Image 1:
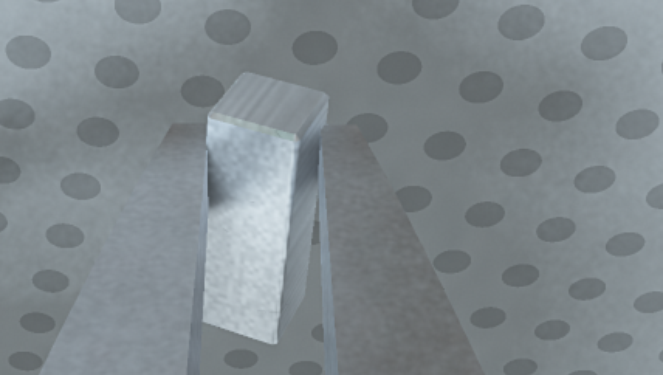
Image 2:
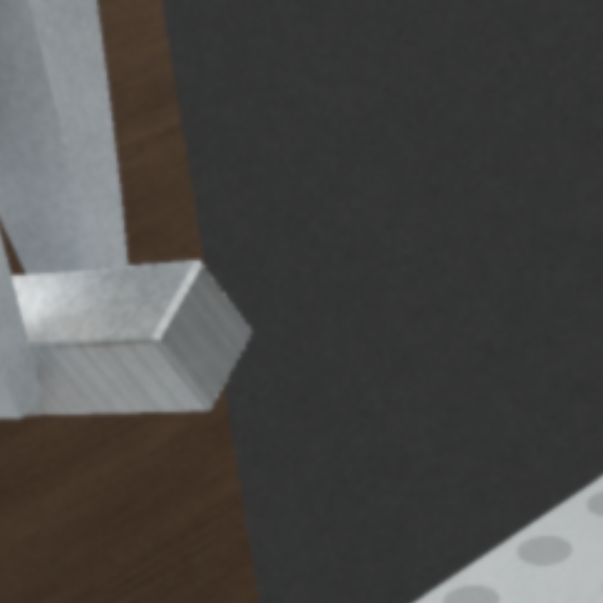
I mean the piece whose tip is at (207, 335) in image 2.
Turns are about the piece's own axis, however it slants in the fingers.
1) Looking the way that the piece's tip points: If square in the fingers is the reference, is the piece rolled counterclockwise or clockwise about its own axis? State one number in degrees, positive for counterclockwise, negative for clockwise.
-21
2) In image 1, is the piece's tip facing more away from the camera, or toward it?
away
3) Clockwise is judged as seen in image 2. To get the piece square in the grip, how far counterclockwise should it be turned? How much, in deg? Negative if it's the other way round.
-21
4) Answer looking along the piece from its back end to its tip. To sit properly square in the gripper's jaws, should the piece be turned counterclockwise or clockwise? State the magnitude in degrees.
counterclockwise, 21 degrees
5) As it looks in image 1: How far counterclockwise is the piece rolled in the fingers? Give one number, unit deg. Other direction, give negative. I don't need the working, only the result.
-21
